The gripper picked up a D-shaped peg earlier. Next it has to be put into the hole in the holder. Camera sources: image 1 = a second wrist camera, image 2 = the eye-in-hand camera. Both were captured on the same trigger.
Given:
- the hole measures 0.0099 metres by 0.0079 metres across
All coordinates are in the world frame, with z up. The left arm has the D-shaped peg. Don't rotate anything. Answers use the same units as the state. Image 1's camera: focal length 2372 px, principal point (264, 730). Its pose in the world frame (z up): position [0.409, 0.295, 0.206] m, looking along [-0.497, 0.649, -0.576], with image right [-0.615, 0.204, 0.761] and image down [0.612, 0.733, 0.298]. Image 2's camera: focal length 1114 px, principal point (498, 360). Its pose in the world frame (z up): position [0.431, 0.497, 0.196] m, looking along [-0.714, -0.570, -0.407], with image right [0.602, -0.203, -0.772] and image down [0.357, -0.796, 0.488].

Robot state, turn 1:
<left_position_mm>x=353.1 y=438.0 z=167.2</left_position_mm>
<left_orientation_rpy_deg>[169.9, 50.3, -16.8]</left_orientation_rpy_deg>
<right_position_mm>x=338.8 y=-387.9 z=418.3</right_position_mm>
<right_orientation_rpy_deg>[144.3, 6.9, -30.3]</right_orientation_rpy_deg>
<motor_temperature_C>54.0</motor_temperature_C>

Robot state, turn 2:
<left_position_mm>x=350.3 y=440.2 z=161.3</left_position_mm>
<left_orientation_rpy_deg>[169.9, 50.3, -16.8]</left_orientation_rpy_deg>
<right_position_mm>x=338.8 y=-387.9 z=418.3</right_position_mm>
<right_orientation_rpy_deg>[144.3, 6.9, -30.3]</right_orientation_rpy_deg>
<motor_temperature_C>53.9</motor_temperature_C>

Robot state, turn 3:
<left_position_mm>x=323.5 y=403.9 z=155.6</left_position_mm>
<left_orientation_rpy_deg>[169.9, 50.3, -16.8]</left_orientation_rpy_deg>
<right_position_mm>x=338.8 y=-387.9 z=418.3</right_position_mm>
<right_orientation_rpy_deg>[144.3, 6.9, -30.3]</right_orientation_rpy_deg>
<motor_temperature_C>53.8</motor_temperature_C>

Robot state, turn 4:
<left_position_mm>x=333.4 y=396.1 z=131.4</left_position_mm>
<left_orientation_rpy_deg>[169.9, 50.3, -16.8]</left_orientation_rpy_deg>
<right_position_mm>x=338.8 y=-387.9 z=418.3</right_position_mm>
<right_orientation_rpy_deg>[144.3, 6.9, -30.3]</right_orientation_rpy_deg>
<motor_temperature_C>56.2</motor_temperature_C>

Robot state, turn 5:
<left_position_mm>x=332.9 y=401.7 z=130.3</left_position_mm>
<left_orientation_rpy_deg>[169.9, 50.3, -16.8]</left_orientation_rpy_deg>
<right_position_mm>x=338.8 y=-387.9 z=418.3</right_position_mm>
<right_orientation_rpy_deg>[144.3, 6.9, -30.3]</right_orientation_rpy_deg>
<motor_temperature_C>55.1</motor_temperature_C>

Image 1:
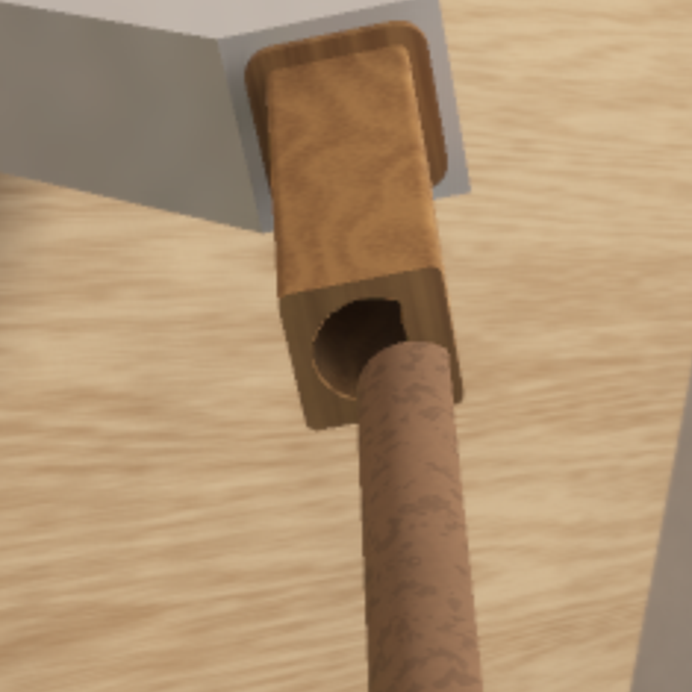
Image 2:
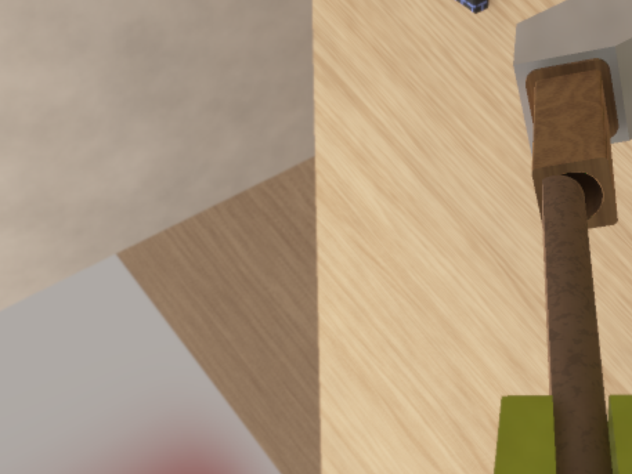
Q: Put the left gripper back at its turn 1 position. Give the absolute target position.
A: x=353.1 y=438.0 z=167.2
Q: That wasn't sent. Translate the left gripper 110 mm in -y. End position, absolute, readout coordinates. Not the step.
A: x=332.9 y=291.7 z=130.3
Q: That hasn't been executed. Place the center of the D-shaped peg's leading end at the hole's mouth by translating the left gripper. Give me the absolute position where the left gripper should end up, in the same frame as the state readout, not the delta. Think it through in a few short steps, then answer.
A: Now at x=332.9 y=401.7 z=130.3
Move by x=-0.9 y=-2.2 z=-4.5
x: 332.9 - 0.9 = 332.0
y: 401.7 - 2.2 = 399.5
z: 130.3 - 4.5 = 125.8
=> x=332.0 y=399.5 z=125.8
